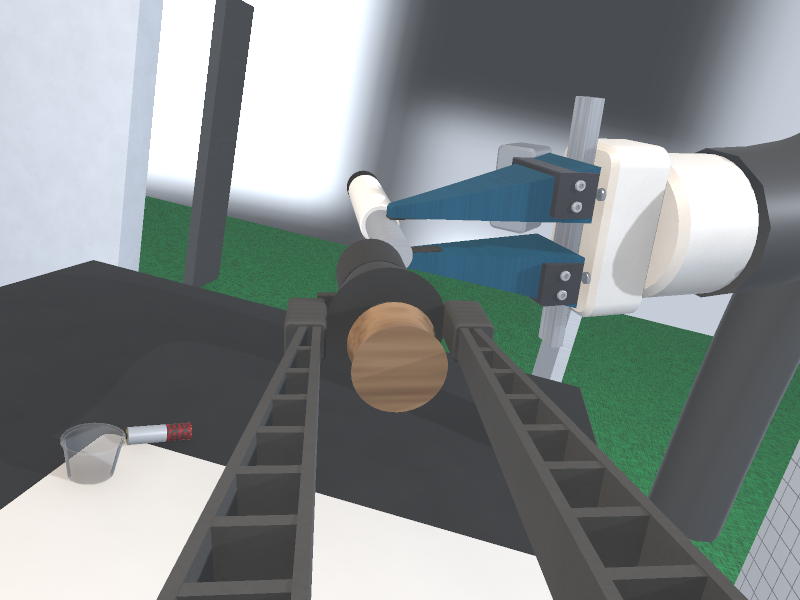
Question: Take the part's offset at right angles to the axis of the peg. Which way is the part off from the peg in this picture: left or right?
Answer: left
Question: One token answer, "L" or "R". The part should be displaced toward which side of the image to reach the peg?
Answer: R
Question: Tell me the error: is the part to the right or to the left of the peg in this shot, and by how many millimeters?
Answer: To the left, 9.4 millimeters
